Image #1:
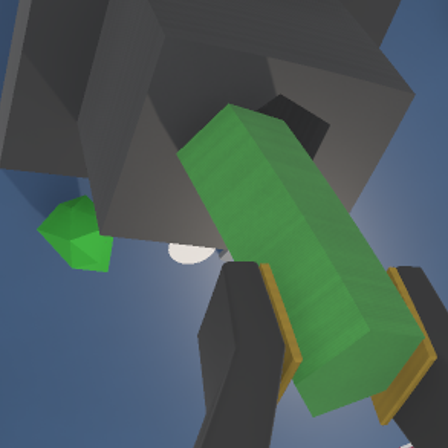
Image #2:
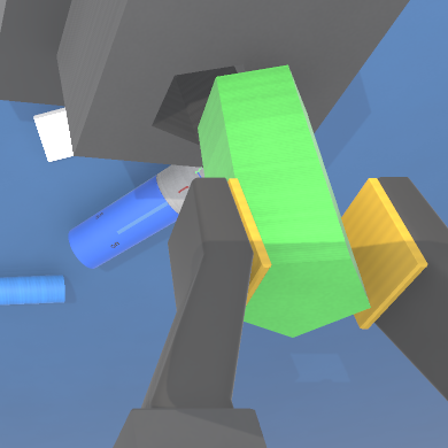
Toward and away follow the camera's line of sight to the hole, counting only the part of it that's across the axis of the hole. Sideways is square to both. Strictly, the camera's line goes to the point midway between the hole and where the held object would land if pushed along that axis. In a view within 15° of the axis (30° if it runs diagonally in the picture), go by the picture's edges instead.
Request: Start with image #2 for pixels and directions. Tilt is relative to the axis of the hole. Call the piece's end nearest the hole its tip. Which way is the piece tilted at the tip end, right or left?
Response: Right
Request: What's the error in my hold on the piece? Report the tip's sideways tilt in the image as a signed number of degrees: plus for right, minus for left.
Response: 6.6°
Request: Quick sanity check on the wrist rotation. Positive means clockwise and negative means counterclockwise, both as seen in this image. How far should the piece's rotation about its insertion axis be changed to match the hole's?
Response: 6.9°
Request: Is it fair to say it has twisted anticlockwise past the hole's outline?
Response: Yes
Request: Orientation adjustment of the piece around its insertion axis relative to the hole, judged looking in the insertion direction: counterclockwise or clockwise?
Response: clockwise
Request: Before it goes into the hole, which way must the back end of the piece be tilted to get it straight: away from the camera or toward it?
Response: The back end must be tilted 6.1° away from the camera.
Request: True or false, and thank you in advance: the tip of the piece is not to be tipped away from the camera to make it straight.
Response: True
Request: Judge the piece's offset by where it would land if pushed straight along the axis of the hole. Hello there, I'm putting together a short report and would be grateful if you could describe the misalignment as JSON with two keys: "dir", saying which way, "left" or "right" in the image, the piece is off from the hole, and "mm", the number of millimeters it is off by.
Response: {"dir": "right", "mm": 10}
